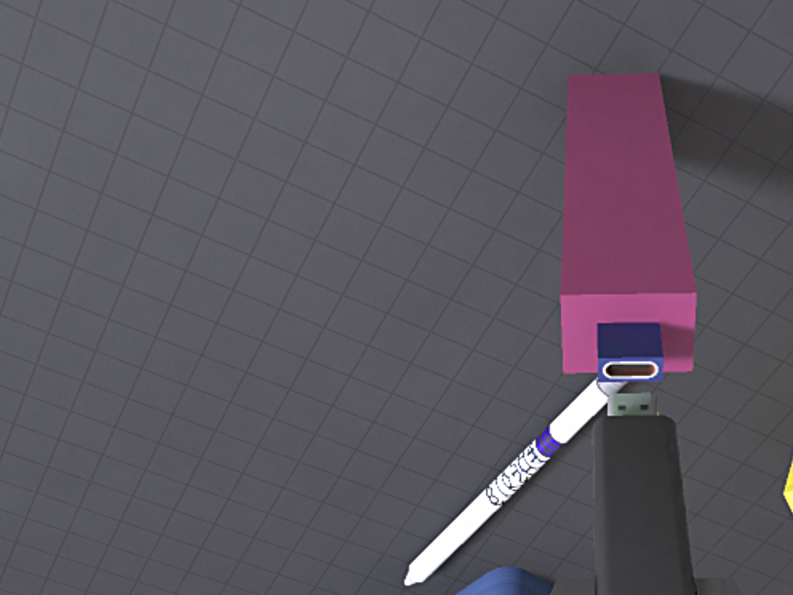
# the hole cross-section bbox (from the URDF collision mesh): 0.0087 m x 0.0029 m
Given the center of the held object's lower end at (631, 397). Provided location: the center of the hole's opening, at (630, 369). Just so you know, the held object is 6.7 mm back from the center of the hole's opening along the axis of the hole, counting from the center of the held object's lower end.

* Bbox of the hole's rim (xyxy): [605, 363, 655, 376]
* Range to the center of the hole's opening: 16.4 cm
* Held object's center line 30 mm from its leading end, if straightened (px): (641, 556)
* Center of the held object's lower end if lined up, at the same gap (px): (632, 398)
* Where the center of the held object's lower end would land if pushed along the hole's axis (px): (630, 369)

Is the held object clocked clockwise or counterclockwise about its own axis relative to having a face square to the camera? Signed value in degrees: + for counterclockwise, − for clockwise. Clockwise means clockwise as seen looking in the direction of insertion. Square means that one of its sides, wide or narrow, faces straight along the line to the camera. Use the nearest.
-3

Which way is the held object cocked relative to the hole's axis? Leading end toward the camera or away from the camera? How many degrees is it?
Toward, 2°

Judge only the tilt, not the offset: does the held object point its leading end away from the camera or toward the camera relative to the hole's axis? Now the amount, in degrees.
Toward, 2°

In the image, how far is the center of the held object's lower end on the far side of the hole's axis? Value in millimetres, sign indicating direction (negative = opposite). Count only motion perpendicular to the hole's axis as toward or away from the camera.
0
